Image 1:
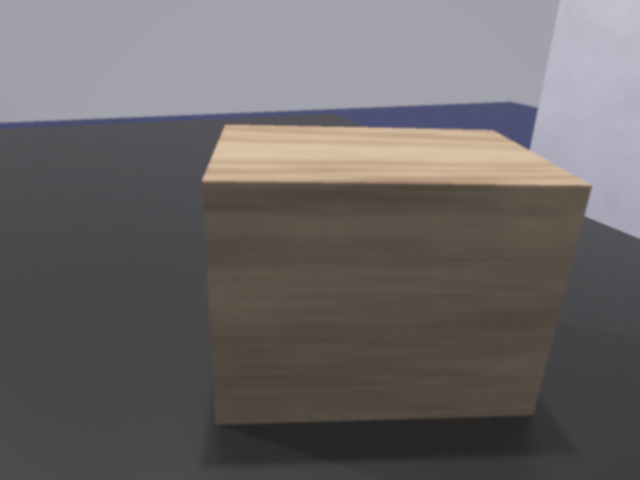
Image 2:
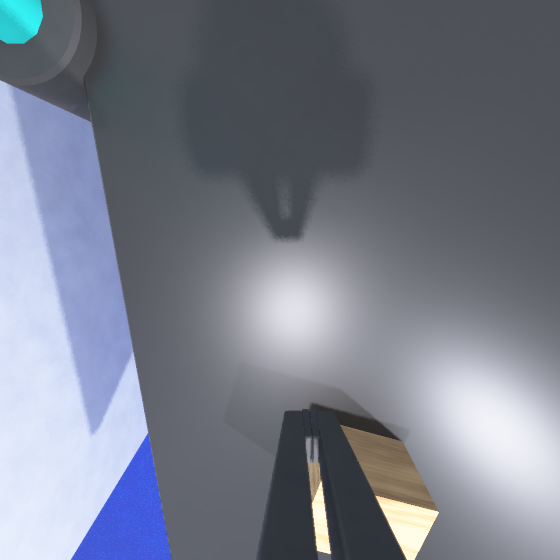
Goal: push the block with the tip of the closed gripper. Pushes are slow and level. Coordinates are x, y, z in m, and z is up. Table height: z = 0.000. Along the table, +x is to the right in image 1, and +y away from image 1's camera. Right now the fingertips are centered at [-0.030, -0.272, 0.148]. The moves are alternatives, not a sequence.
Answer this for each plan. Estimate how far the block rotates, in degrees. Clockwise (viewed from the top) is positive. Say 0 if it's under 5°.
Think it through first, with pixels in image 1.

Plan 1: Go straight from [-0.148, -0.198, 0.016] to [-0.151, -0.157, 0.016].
Center of mass: [369, 260]
Path: [322, 423] to [311, 327]
Looking along the push, its line passes 0.018 m left of the center of mass.
Pushing on the left turns it clockwise.
Answer: 18

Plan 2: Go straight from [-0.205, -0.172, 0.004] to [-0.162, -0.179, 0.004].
Center of mass: [369, 260]
Path: [123, 383] to [270, 404]
Looking along the push, its line passes 0.034 m right of the center of mass.
Pushing on the right turns it counterclockwise.
Answer: -23

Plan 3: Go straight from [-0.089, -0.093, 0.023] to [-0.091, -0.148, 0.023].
Center of mass: [369, 260]
Path: [464, 229] to [501, 295]
Looking along the push, its line passes 0.043 m left of the center of mass.
Pushing on the left turns it clockwise.
Answer: 37

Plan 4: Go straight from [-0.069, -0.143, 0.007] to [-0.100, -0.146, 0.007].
Center of mass: [369, 260]
Path: [553, 333] to [464, 335]
The line of the push goes through the center of mass.
That leaves almost no lever to turn it.
Answer: 0

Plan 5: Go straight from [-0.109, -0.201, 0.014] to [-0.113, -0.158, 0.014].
Center of mass: [369, 260]
Path: [490, 443] to [436, 336]
Looking along the push, its line passes 0.020 m right of the center of mass.
Pushing on the right turns it counterclockwise.
Answer: -24

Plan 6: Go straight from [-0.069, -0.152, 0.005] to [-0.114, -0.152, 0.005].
Center of mass: [369, 260]
Path: [563, 352] to [424, 347]
Looking along the push, its line passes 0.003 m left of the center of mass.
That leaves almost no lever to turn it.
Answer: 0

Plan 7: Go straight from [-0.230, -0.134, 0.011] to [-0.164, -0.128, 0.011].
Center of mass: [369, 260]
Path: [86, 293] to [276, 291]
Looking along the push, its line passes 0.023 m left of the center of mass.
Pushing on the left turns it clockwise.
Answer: 16
